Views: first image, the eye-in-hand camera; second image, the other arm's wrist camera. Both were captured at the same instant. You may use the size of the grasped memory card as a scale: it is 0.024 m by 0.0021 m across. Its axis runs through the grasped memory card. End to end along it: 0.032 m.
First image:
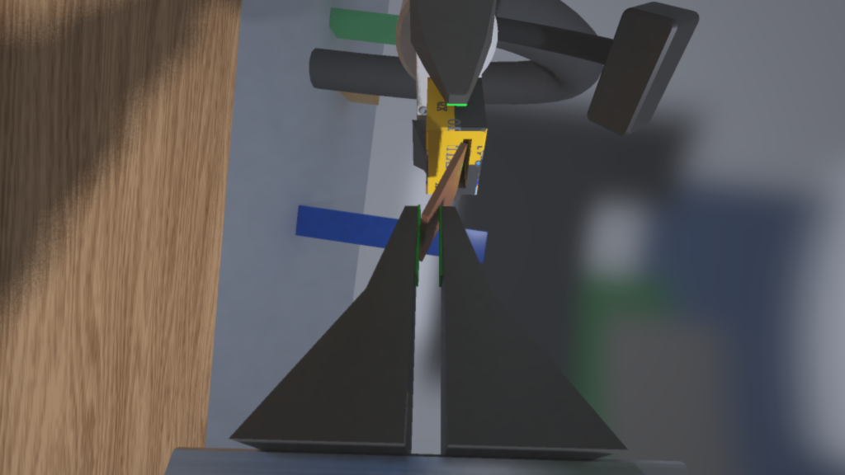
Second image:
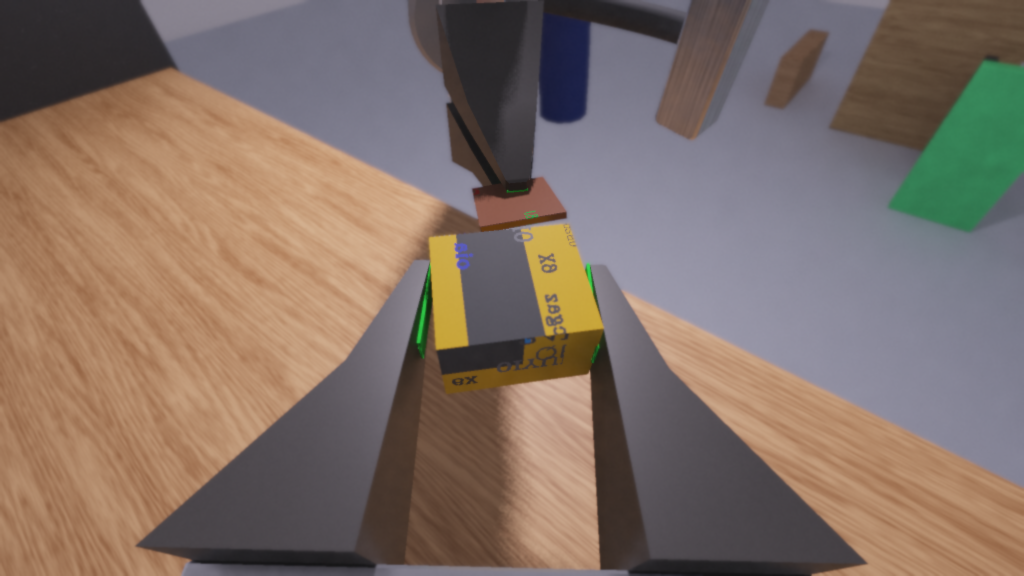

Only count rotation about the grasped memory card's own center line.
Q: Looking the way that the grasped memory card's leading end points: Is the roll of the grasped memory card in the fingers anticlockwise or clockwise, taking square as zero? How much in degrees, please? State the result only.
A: Clockwise, 5°

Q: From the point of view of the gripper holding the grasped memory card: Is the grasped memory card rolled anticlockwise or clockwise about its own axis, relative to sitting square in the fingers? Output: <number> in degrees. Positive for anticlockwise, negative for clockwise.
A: -5

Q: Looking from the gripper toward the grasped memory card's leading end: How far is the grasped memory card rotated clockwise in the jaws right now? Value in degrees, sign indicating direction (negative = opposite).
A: +5
